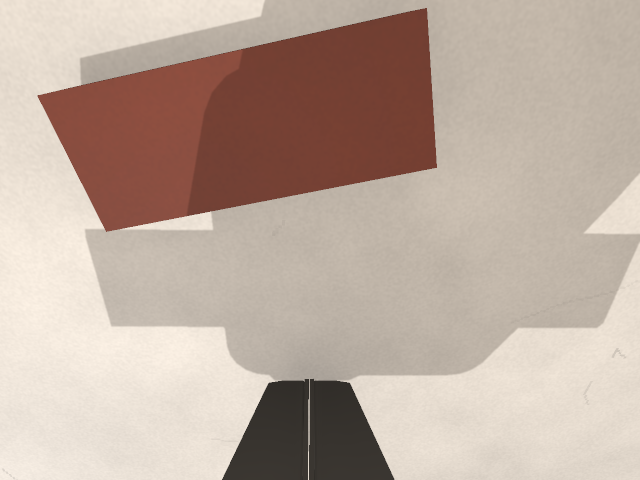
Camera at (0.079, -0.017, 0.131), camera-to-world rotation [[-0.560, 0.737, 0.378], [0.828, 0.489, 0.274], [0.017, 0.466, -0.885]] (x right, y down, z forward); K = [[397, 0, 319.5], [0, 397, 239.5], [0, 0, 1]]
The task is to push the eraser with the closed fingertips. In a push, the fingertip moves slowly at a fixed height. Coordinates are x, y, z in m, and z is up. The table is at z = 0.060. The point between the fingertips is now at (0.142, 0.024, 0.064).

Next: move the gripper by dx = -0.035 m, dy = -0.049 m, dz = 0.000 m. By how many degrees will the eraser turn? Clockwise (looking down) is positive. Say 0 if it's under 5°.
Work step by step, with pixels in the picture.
The push goes from (309, 388) to (181, 153).
In the picture, it goes mostly up.
The center of mass is at (252, 125).
The push's line passes left of the center of mass.
Pushing up, left of the center of mass, turns it clockwise.
Answer: 21
